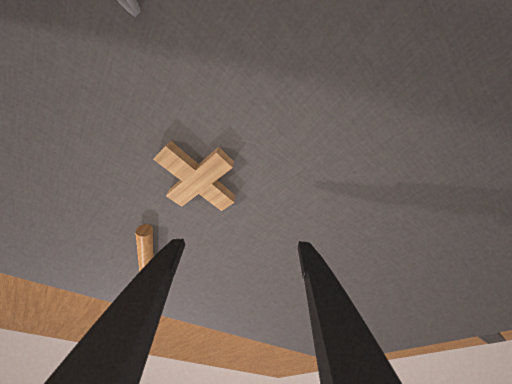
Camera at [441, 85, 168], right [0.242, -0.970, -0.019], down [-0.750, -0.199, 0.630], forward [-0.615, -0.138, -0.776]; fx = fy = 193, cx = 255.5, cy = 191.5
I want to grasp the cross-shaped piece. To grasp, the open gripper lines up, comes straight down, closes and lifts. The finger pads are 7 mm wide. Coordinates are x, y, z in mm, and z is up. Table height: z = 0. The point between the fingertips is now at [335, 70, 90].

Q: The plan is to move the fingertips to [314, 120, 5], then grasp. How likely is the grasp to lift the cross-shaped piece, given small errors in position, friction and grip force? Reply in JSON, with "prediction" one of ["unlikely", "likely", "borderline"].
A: {"prediction": "likely"}
